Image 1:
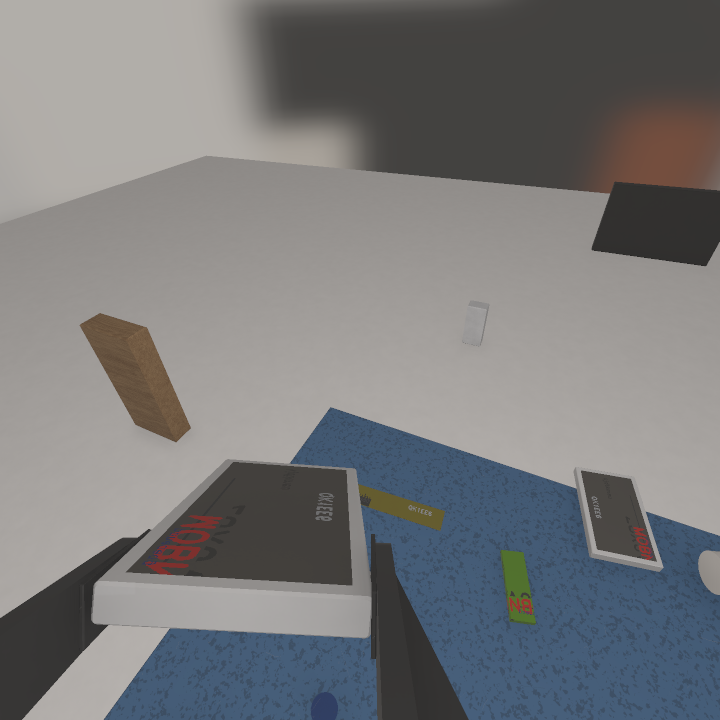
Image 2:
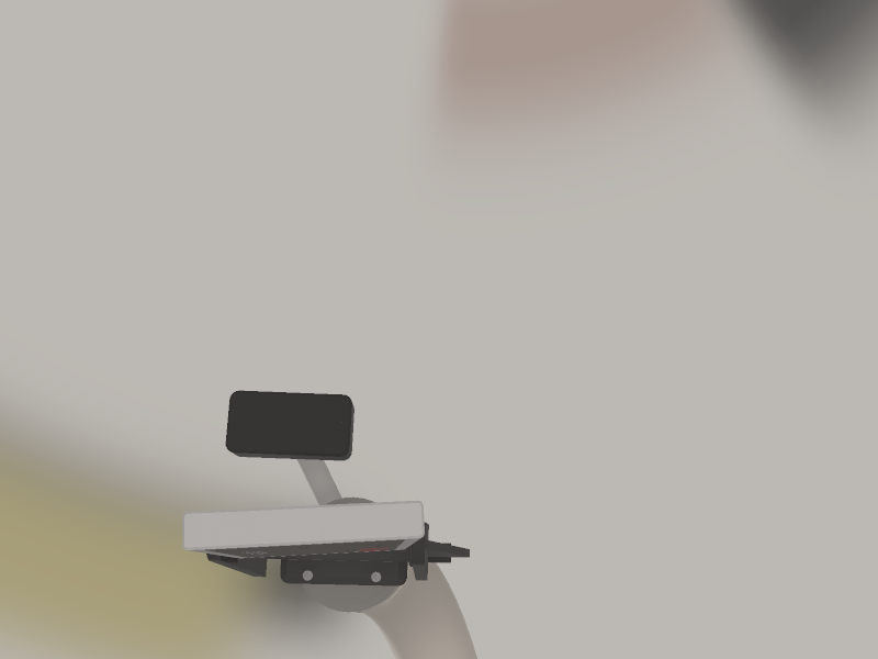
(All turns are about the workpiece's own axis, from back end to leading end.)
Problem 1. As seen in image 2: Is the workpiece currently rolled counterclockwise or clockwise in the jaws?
counterclockwise

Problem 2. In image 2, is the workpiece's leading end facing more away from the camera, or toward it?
toward

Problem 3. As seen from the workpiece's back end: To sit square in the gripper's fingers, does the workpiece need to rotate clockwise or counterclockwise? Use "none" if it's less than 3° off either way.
counterclockwise
